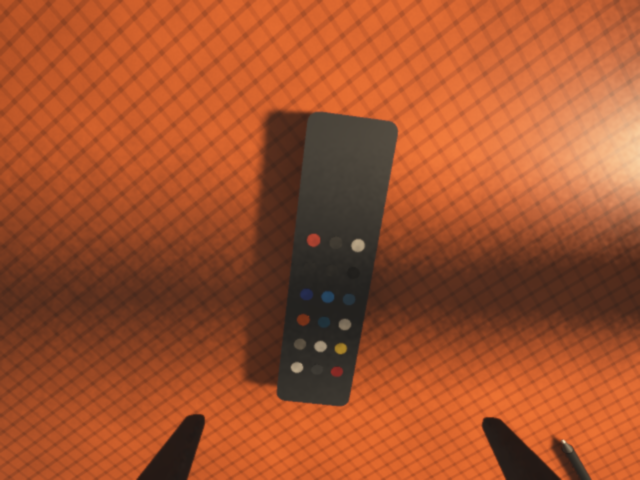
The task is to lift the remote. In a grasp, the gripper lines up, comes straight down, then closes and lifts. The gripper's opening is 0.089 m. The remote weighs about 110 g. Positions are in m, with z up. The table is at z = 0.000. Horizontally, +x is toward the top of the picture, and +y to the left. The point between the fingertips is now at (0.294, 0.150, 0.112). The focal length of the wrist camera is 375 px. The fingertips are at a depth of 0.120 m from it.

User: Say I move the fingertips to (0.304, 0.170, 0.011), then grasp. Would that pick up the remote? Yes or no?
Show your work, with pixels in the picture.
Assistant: Open fingertips: (219, 273) and (375, 275)
Their height above the table: 0.011 m
Way in: clear.
The fingers overlap it by 0.007 m from their tips.
Width at the pads: 0.044 m
Once gripped, the pads press on it about 5° from head-on.
Weight: about 110 g
Center of mass: (330, 270), 0.001 m horizontally from the middle of where it's gripped
The pads can hold that.
Answer: Yes
